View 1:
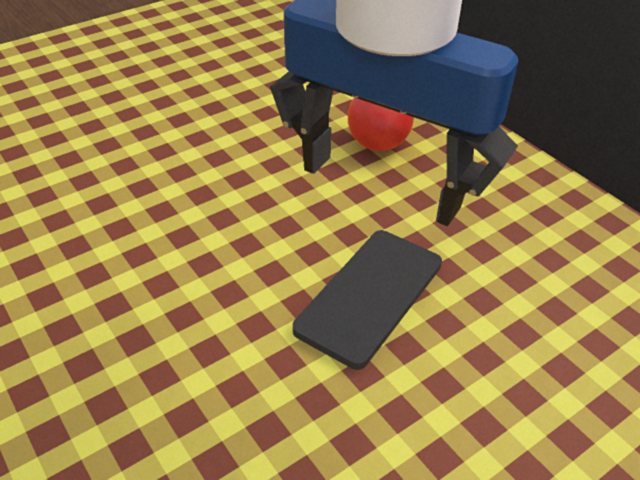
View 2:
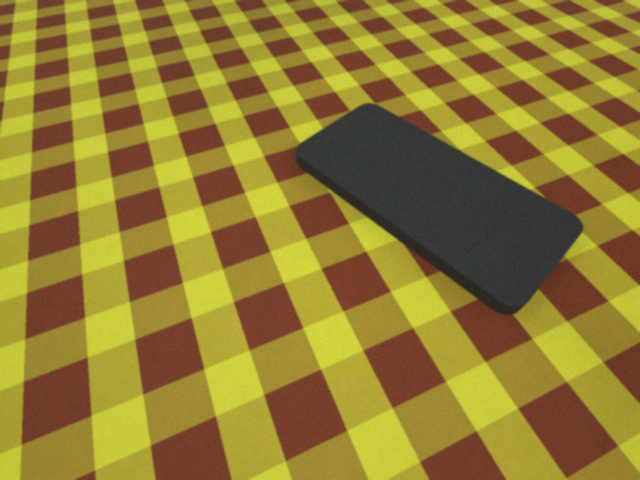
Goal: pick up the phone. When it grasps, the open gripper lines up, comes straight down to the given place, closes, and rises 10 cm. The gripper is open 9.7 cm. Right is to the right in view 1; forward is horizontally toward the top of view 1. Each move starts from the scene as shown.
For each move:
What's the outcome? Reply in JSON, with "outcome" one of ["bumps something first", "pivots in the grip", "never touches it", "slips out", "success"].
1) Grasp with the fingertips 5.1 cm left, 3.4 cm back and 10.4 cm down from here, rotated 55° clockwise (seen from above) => {"outcome": "never touches it"}
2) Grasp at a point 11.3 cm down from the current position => {"outcome": "success"}
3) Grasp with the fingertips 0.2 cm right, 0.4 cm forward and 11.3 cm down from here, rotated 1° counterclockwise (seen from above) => {"outcome": "success"}
